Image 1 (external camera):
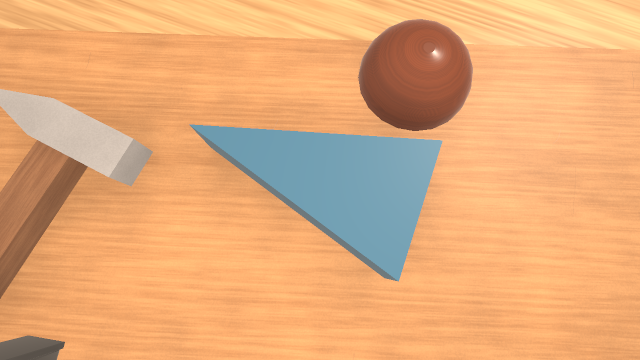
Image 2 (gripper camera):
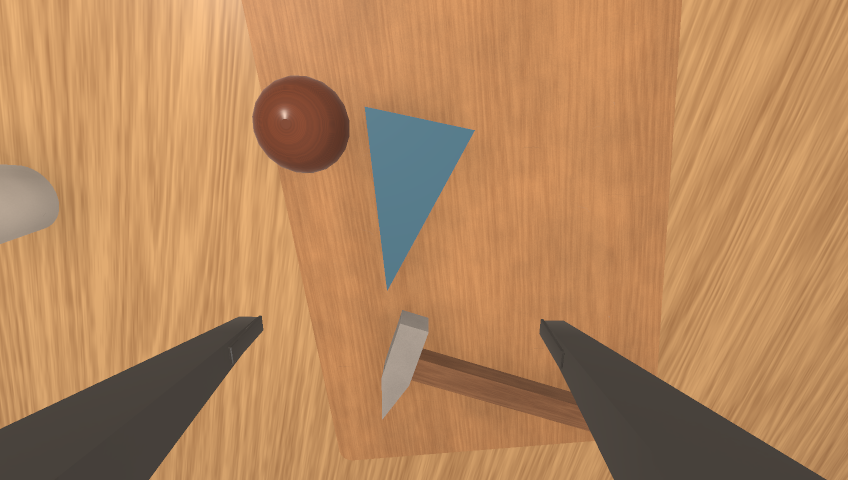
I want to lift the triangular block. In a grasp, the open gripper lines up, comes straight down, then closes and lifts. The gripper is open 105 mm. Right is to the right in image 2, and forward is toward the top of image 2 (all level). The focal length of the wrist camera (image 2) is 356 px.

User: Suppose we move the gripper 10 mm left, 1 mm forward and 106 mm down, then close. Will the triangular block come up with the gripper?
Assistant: Yes

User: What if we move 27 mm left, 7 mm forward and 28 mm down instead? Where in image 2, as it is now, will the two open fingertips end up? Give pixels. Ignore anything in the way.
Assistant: (229, 278) and (461, 281)

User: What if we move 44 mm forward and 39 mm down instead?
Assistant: (290, 194) and (521, 196)
